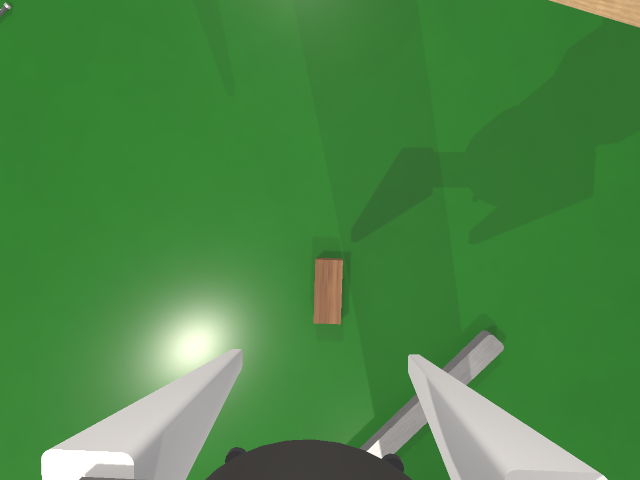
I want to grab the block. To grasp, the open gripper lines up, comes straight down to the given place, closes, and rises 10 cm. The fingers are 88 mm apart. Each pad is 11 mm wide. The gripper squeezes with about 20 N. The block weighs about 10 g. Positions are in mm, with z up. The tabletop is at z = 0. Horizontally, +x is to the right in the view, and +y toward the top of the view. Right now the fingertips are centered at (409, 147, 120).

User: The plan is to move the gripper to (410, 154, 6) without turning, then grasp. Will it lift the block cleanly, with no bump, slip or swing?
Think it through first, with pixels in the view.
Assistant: Open fingertips: (280, 294) and (379, 297)
Their height above the table: 6 mm
Way in: clear.
The fingers overlap it by 7 mm from their tips.
Width at the pads: 23 mm
Once gripped, the pads press on it head-on.
Weight: about 10 g
Center of mass: (328, 290), 5 mm horizontally from the middle of where it's gripped
The pads can hold that.
Answer: Yes.

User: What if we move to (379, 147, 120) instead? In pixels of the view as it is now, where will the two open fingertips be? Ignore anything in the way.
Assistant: (187, 357) and (350, 362)

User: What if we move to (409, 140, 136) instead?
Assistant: (233, 385) and (415, 391)
